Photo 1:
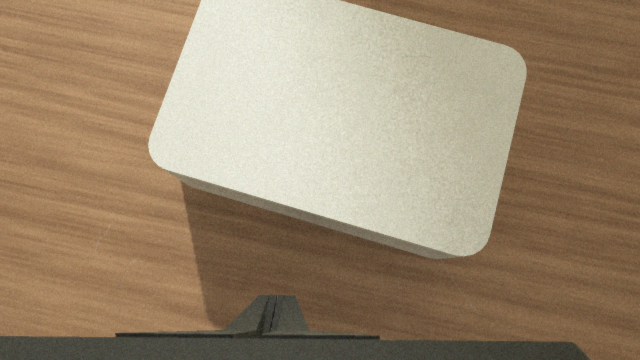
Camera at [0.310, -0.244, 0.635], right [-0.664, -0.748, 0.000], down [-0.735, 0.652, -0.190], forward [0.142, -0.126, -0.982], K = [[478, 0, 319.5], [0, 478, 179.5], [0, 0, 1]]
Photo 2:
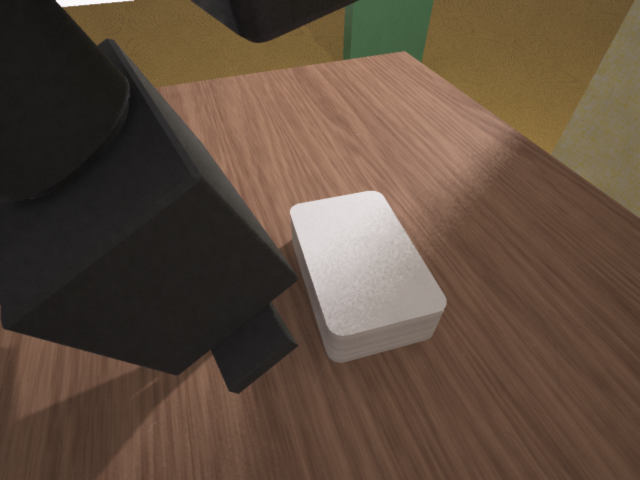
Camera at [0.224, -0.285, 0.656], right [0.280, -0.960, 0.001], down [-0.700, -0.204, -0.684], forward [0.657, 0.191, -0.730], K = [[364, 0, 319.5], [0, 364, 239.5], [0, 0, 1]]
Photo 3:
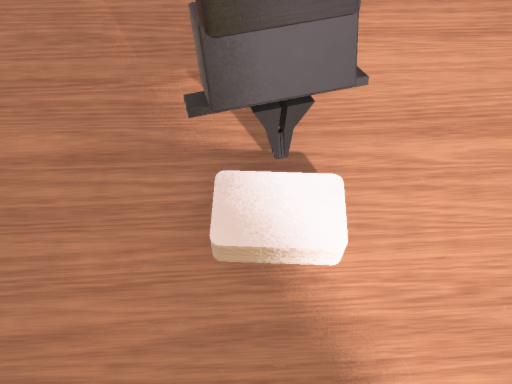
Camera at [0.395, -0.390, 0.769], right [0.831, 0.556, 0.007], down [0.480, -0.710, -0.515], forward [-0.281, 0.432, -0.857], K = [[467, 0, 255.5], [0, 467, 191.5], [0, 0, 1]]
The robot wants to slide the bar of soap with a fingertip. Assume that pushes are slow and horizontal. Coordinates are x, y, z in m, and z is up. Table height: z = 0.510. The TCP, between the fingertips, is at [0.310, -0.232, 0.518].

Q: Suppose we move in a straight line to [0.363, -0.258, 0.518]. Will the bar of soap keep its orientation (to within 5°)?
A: No

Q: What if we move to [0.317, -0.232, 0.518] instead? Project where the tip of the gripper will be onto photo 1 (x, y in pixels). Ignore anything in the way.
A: [259, 284]

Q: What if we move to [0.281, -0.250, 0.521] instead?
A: [421, 353]
